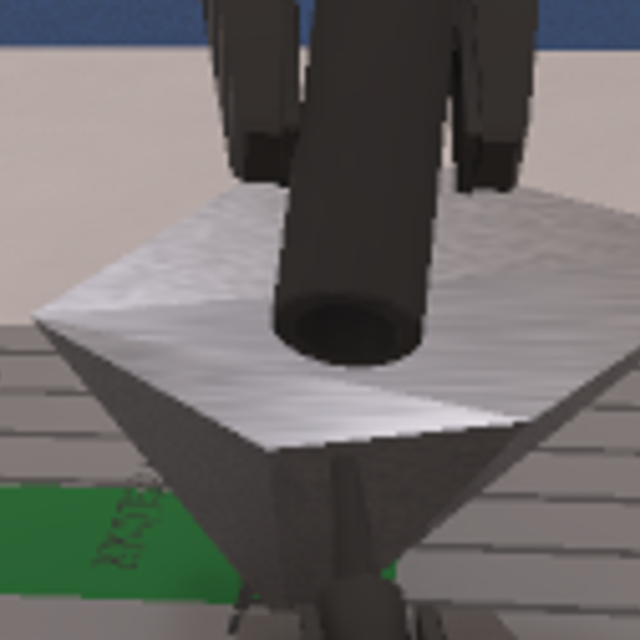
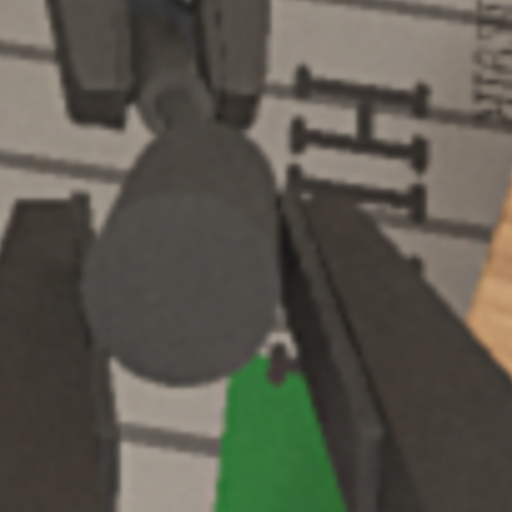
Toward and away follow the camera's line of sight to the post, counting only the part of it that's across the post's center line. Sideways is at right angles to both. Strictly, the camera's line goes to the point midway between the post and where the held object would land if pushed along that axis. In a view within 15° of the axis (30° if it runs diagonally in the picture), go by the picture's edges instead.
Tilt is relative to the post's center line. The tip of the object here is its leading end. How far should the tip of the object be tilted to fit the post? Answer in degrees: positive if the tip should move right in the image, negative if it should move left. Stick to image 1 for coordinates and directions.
+12.0°

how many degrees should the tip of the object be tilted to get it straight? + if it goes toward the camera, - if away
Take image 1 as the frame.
+10.2°

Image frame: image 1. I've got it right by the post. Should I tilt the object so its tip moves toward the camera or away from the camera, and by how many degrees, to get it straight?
Tip toward the camera, 10.2°

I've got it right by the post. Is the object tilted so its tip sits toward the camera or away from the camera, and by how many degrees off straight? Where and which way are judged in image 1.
Tip away from the camera, 10.2°

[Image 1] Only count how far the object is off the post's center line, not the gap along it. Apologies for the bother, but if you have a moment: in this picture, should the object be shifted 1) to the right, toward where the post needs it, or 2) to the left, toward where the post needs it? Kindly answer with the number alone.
2

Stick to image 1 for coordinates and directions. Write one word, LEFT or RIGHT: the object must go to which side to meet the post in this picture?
LEFT
